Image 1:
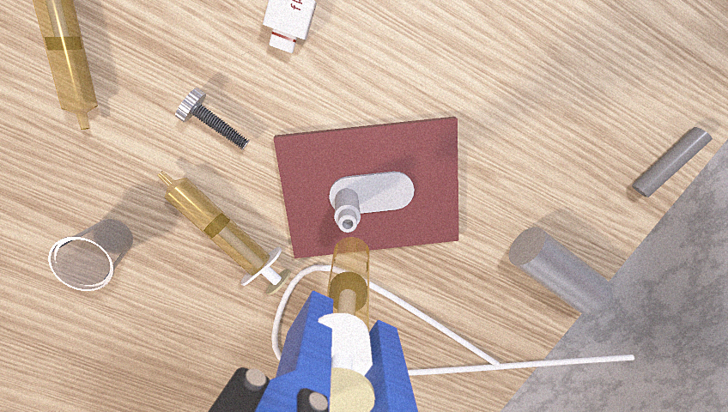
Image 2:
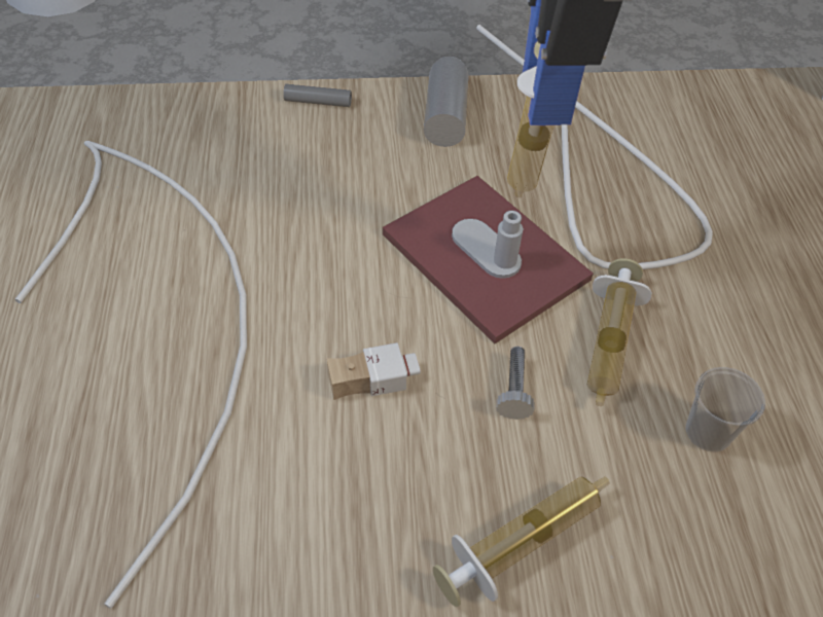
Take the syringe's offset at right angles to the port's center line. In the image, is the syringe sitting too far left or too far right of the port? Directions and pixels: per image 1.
Right
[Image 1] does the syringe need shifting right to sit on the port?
no
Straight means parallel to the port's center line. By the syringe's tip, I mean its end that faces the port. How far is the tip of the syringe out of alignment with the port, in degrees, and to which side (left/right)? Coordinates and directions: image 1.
4 degrees, right
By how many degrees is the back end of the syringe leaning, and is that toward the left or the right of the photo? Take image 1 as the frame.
4°, toward the left.
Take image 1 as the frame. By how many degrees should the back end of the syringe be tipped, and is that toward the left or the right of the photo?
4°, toward the right.
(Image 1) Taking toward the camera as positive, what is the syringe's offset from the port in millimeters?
-3.6 mm
